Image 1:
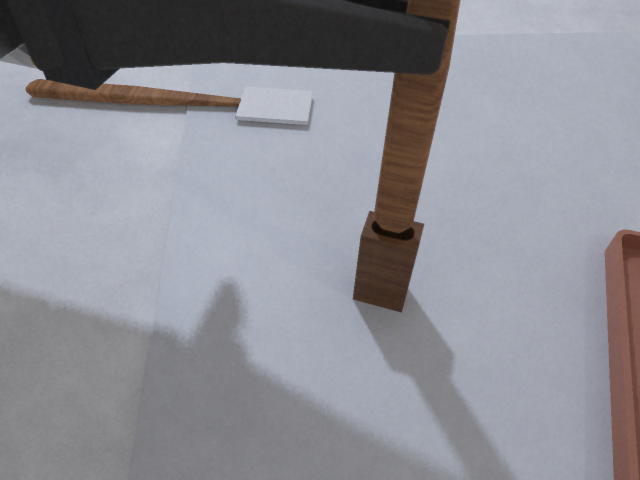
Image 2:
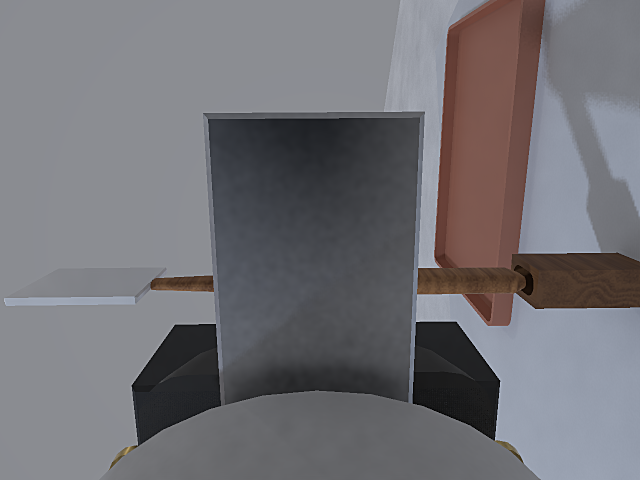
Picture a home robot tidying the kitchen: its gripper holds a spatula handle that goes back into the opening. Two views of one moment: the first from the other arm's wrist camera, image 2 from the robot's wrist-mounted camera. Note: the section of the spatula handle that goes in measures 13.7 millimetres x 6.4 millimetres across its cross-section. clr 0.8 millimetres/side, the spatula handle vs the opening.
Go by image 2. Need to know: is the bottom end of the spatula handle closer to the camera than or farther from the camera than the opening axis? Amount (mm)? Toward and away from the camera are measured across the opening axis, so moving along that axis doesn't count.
closer, 0.6 mm
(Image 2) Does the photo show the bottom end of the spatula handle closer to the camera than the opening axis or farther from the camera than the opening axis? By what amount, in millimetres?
closer, 0.6 mm
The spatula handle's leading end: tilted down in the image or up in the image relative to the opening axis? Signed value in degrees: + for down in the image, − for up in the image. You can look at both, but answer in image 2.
0
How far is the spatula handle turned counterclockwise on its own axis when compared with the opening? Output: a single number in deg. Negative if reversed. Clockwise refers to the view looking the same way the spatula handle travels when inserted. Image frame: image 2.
0
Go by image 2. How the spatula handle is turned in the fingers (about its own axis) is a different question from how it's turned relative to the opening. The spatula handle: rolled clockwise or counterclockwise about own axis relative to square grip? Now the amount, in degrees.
0 deg
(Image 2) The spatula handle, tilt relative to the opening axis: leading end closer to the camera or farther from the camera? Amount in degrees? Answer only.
0 deg
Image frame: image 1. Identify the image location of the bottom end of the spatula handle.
[391, 227]
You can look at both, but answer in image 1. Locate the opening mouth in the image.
[393, 229]
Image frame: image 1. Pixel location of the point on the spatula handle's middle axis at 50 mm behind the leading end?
[415, 101]
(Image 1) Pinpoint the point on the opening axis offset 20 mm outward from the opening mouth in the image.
[401, 186]
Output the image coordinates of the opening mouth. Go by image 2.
[523, 279]
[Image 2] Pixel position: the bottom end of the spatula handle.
[520, 279]
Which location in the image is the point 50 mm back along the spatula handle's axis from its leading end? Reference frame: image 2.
[372, 281]
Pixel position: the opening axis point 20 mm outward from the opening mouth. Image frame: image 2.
[464, 280]
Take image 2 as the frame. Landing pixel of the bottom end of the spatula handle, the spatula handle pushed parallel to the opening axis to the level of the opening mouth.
[523, 279]
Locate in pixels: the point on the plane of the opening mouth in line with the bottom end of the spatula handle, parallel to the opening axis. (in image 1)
[391, 229]
